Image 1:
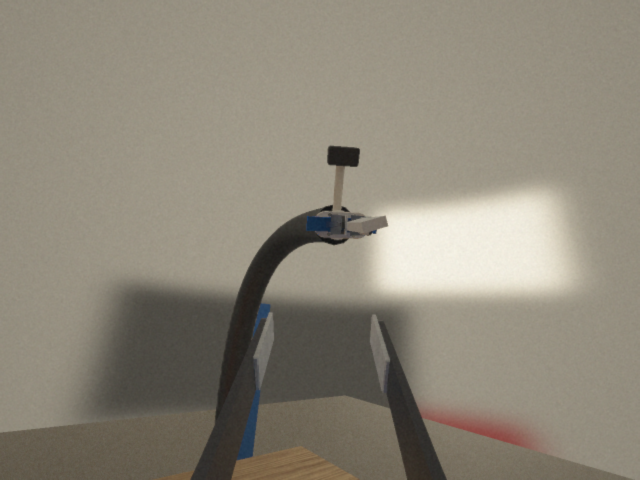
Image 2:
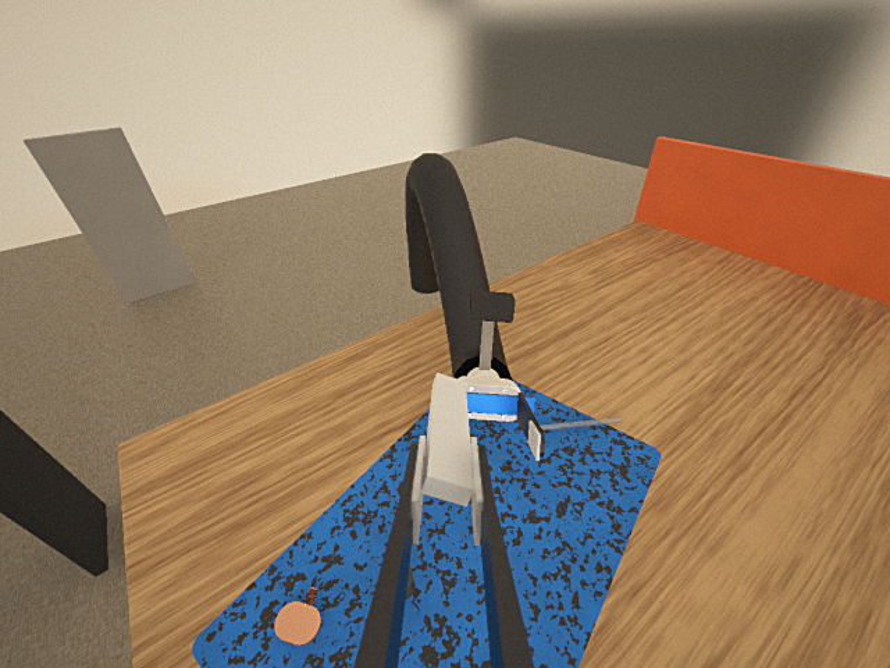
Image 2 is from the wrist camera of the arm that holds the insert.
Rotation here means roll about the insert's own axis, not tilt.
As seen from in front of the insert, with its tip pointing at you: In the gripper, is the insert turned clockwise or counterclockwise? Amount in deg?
Counterclockwise, 18°
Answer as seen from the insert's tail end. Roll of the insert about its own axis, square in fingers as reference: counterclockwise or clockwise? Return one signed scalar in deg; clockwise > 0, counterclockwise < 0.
18
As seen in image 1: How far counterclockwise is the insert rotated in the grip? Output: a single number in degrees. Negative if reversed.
18
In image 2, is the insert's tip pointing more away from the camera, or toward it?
Away
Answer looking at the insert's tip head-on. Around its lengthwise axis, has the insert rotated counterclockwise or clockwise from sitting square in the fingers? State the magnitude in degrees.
Counterclockwise, 18°
